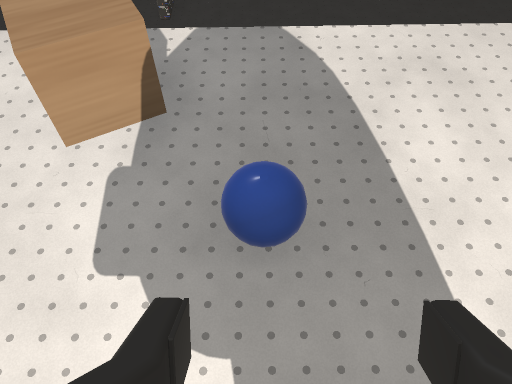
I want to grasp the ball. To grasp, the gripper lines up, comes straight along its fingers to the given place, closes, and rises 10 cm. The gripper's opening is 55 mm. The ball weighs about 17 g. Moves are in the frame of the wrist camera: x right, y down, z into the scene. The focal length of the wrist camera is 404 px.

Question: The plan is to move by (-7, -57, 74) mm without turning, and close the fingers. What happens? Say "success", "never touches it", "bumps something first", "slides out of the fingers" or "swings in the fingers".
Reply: never touches it

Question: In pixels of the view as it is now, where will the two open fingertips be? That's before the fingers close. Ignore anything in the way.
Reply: (201, 134) and (331, 135)

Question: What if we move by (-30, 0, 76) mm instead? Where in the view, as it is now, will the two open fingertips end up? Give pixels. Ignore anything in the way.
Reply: (150, 268) and (278, 269)

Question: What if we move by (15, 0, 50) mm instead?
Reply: (253, 280) and (405, 282)

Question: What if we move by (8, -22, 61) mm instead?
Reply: (234, 219) and (375, 220)

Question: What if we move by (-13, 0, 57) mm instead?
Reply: (180, 277) and (325, 279)

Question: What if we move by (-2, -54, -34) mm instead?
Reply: (142, 55) and (494, 55)

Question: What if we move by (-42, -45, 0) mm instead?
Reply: (17, 139) and (245, 140)
